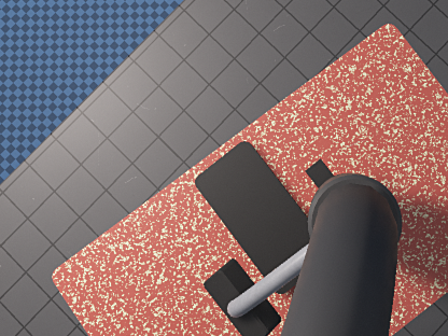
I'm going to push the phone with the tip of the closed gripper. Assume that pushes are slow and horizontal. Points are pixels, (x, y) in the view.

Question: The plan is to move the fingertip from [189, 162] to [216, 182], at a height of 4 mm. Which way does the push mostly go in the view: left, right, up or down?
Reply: right

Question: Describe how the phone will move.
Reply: It slides along with almost no turn.
